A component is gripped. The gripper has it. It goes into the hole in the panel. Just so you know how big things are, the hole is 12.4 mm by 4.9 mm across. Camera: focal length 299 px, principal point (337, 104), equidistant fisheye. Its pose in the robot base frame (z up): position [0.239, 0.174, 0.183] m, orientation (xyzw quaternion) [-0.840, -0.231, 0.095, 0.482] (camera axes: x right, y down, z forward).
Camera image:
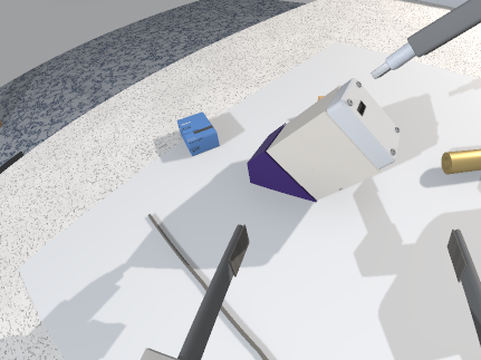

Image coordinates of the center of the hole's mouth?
(361, 108)

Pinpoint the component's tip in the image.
(375, 75)

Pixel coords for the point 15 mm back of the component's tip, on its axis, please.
(395, 61)

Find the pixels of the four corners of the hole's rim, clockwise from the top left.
(361, 100), (365, 106), (362, 116), (357, 110)

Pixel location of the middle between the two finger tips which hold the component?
(416, 47)

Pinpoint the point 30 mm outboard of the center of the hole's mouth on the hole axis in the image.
(399, 84)

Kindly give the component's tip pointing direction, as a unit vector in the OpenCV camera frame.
[-0.72, 0.51, 0.48]

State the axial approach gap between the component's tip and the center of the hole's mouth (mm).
21.3

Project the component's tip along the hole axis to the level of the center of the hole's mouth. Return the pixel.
(349, 93)

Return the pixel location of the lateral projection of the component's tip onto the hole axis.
(388, 91)

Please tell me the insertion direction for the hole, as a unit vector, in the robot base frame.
[-0.67, -0.16, -0.72]

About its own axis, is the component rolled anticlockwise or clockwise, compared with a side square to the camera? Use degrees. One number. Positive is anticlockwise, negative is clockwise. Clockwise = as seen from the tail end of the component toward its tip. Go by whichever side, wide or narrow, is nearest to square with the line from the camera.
-5

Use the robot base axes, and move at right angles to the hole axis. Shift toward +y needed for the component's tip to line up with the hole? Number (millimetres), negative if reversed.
0.7

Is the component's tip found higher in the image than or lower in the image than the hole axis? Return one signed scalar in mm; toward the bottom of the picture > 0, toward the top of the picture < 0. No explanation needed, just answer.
-12.2

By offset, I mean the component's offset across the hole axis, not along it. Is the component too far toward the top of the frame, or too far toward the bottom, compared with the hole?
Too far toward the top

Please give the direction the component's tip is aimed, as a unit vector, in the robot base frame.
[-0.66, -0.20, -0.73]

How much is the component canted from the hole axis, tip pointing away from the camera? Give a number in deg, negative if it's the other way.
-2

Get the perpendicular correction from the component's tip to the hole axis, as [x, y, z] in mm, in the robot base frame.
[8.9, 0.7, -8.5]

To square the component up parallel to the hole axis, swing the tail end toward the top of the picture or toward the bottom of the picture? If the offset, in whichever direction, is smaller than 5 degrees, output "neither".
neither
